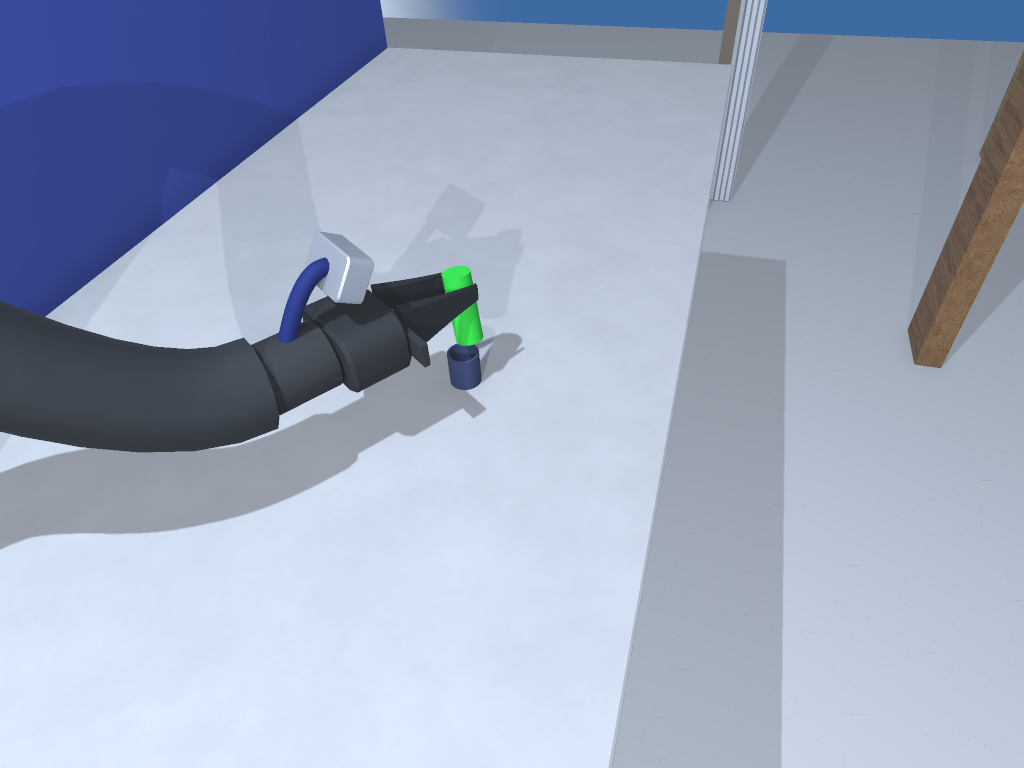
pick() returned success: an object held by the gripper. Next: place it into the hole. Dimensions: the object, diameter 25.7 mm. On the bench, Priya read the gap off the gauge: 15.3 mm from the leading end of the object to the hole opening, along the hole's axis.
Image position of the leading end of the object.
(469, 338)
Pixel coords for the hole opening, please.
(462, 352)
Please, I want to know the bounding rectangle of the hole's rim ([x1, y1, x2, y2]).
[448, 343, 476, 361]
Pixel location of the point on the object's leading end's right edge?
(483, 335)
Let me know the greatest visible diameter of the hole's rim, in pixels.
28 px
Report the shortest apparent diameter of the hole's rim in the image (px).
18 px
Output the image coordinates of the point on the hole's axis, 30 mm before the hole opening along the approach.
(459, 327)
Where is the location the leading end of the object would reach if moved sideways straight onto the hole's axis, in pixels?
(461, 339)
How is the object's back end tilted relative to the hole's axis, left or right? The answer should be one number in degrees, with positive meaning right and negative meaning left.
-5
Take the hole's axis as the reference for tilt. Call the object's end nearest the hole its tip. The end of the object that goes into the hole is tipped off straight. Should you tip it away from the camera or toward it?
away
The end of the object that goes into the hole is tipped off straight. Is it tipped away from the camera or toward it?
toward
